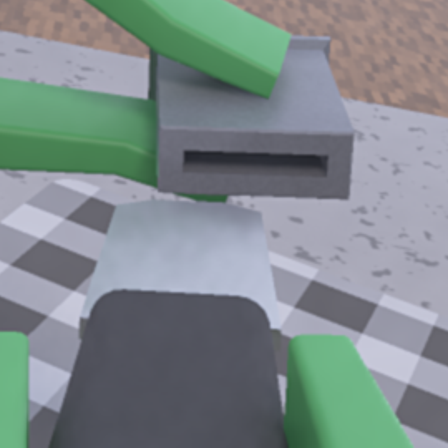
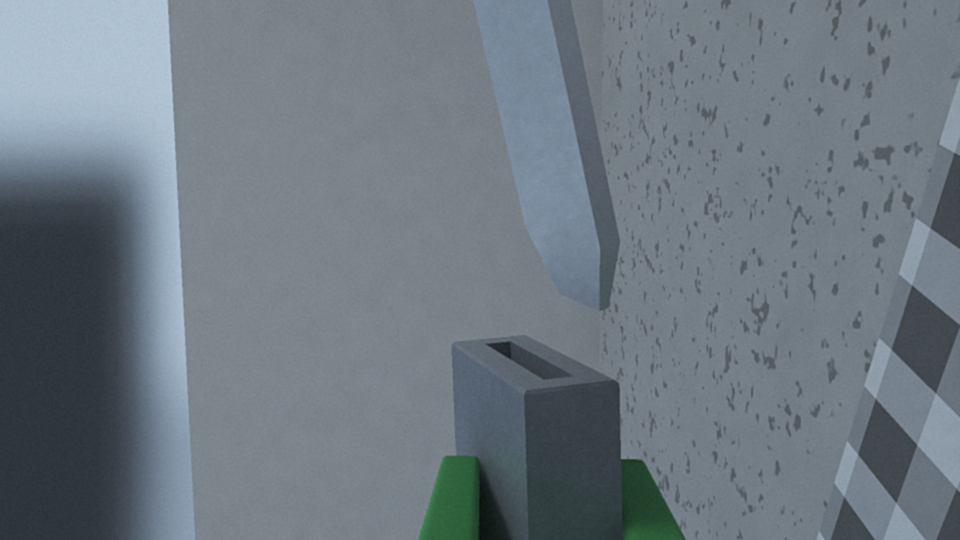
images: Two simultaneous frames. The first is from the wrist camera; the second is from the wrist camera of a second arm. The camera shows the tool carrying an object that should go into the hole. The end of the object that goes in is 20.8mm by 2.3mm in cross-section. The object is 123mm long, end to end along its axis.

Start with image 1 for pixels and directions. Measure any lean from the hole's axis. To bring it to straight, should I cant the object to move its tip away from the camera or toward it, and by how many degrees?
Tip toward the camera, 13°
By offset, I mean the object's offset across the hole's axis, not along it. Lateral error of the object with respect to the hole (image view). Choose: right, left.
Left
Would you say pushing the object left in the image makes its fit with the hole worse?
Yes
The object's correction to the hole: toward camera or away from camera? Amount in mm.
Toward camera, 2 mm.
